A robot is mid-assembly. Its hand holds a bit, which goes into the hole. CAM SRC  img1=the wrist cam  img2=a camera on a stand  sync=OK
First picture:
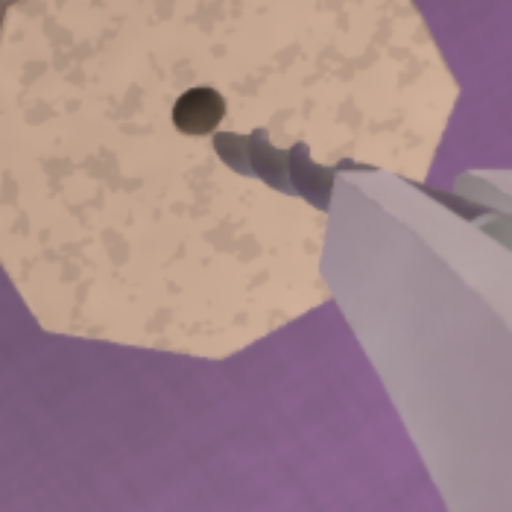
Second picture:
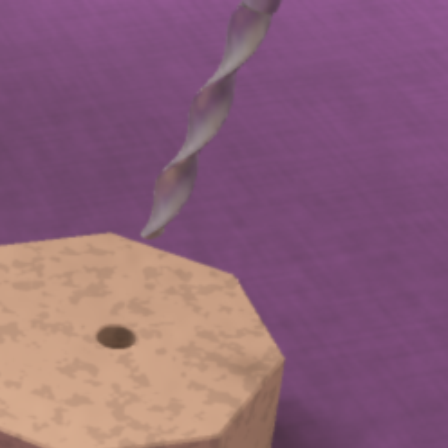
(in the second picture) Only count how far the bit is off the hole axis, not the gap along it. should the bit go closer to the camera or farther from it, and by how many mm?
closer to the camera, 1.2 mm

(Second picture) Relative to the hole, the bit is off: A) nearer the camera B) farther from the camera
B
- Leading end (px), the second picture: (152, 232)
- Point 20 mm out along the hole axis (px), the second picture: (130, 183)
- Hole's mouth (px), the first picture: (199, 111)

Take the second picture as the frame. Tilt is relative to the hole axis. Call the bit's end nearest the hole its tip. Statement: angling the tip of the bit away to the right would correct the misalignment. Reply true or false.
true

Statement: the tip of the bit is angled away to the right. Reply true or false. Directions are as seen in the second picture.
false

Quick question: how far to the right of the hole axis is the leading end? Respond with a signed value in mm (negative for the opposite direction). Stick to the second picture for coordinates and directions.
2.8
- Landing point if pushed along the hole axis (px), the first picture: (181, 84)
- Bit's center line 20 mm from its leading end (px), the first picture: (316, 177)
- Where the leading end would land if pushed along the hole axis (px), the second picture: (142, 332)
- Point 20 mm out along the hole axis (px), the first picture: (286, 207)
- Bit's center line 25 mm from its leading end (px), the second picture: (245, 31)
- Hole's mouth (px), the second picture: (116, 336)
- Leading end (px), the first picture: (236, 144)
